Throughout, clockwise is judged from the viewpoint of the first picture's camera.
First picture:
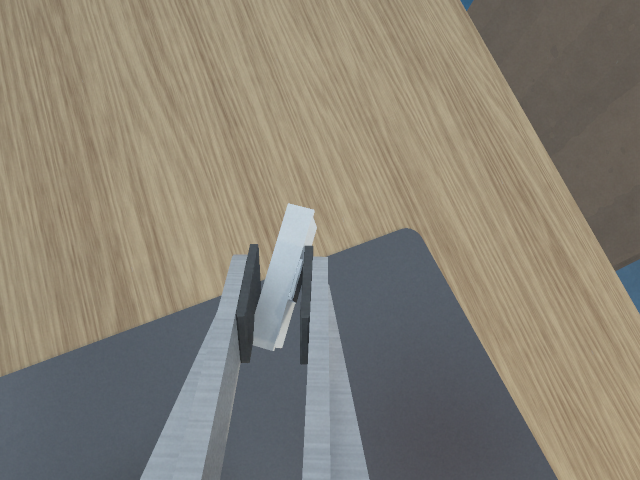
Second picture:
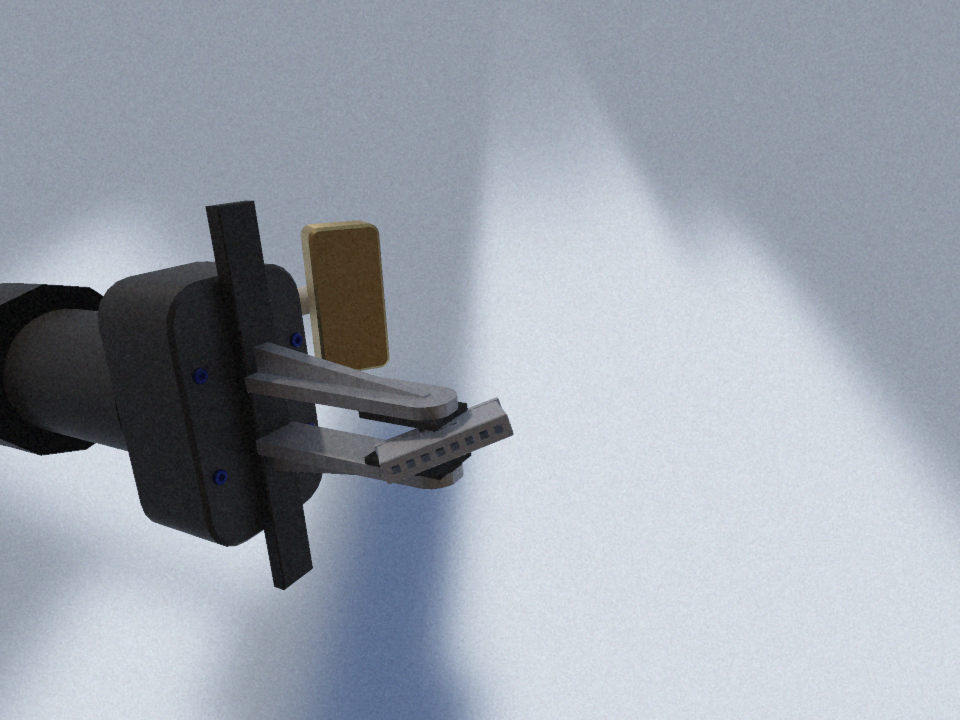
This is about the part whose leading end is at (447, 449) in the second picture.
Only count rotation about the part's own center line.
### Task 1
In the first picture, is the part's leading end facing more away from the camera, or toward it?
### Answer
away

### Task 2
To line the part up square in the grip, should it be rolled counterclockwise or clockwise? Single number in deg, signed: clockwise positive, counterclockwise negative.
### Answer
-14

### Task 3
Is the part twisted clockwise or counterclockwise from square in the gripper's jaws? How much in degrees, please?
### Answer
14° clockwise
